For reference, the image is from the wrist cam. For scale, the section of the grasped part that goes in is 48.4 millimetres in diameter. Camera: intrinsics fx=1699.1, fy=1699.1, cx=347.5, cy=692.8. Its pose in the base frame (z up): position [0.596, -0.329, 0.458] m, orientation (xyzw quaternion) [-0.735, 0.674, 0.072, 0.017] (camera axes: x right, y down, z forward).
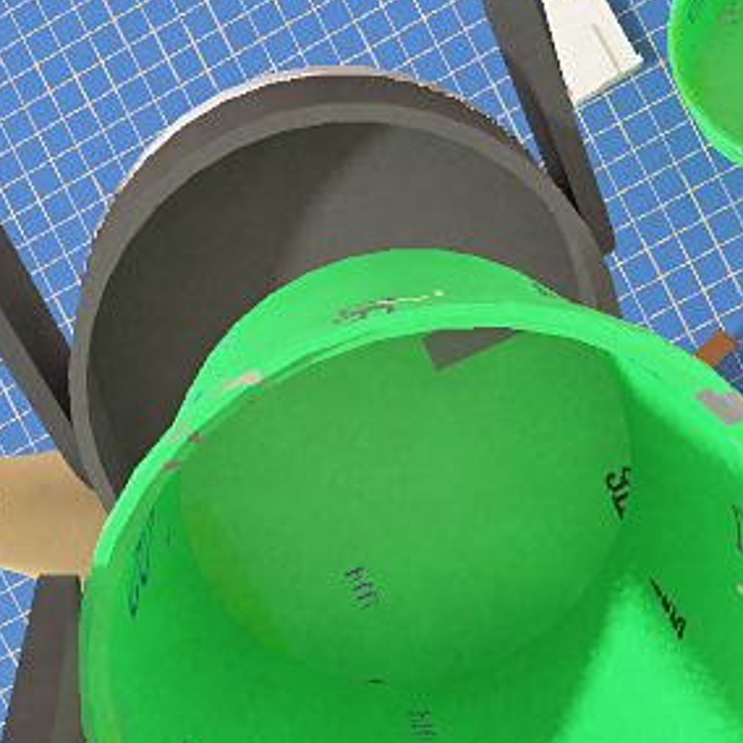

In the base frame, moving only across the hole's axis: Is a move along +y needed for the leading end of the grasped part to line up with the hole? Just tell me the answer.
Yes
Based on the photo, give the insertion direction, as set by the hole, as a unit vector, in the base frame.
[0.42, 0.24, -0.88]
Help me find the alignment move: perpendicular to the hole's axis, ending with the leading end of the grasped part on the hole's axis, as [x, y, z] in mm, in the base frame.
[-1.2, 2.9, 0.2]
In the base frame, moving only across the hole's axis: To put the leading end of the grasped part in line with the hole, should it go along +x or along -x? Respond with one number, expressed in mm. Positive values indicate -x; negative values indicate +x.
1.2
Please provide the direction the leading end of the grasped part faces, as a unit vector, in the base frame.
[0.42, 0.23, -0.88]
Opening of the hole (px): [351, 392]
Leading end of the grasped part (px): [405, 483]
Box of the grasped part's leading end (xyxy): [171, 249, 637, 686]
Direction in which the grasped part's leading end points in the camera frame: [-0.08, -0.50, 0.86]
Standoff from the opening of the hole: 29.9 mm
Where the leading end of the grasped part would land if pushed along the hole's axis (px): [376, 384]
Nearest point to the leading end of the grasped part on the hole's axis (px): [376, 492]
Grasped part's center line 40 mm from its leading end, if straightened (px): [462, 672]
